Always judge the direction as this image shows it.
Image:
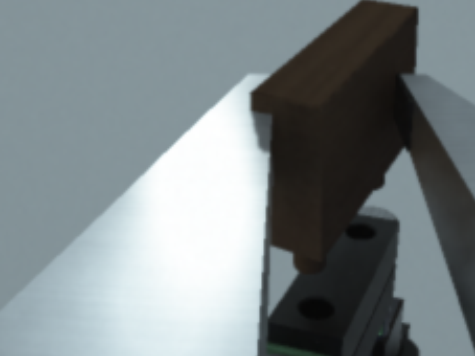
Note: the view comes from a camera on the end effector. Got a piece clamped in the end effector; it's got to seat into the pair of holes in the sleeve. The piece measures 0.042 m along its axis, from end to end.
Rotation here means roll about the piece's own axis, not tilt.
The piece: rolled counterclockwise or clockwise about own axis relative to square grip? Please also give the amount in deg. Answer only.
clockwise, 28.3°

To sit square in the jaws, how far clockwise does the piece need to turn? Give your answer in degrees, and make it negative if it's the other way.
-28.3
